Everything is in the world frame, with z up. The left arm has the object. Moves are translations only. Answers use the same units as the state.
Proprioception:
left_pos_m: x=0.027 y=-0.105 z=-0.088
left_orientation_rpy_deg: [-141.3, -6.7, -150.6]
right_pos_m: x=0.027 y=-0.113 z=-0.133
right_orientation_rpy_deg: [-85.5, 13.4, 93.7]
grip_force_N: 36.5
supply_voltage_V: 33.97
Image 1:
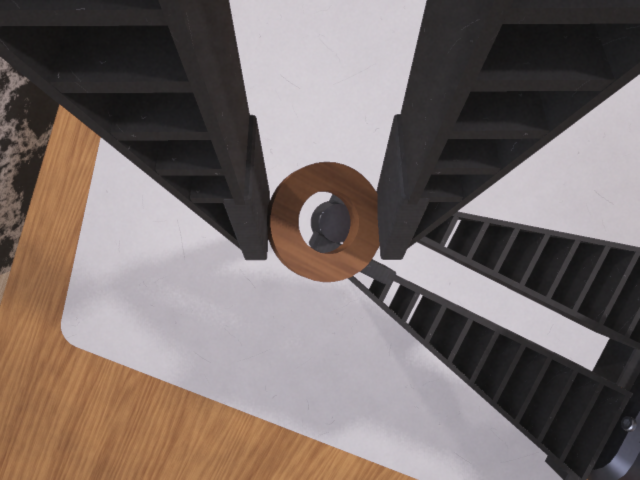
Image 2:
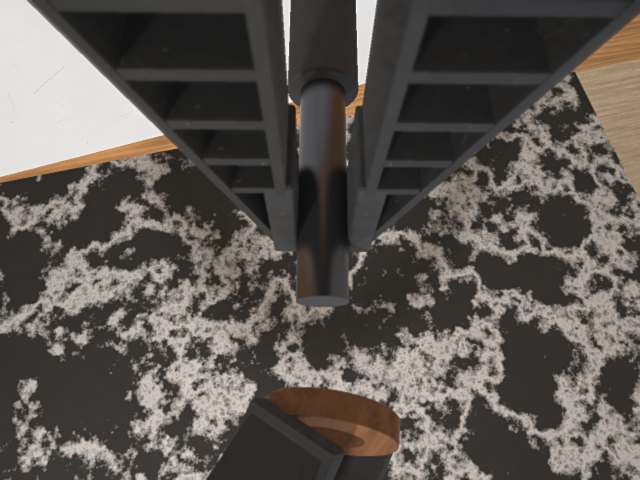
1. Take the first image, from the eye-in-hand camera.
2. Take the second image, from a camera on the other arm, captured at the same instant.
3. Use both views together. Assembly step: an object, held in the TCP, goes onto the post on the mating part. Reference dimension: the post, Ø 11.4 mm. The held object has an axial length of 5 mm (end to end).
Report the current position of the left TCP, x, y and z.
x=0.027 y=-0.105 z=-0.088
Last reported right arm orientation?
[-85.5, 13.4, 93.7]
